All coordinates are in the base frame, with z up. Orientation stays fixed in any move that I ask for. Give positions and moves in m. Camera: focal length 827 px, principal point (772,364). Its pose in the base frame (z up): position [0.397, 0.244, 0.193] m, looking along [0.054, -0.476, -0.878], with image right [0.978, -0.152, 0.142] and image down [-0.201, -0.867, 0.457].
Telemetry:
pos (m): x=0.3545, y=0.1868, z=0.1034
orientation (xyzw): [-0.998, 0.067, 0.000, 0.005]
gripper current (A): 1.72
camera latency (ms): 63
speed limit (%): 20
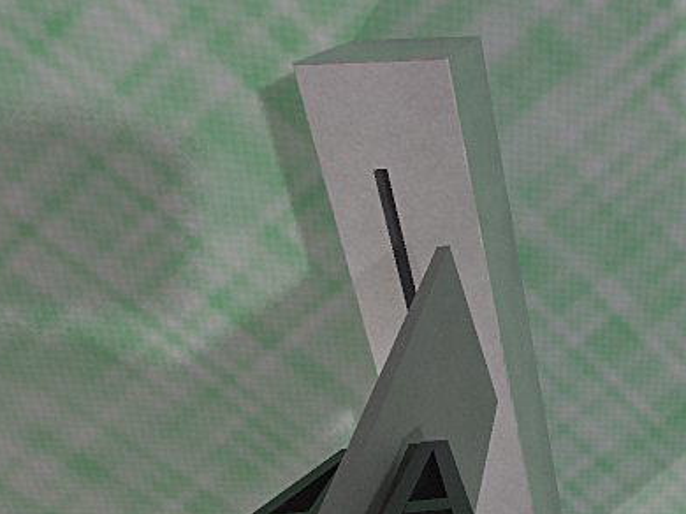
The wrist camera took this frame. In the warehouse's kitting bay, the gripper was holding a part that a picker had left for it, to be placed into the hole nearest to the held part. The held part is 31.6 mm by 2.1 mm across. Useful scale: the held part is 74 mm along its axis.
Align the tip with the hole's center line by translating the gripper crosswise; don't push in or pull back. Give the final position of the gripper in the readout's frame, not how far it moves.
x=0.3412, y=0.1969, z=0.1034
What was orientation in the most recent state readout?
[-0.998, 0.067, 0.000, 0.005]
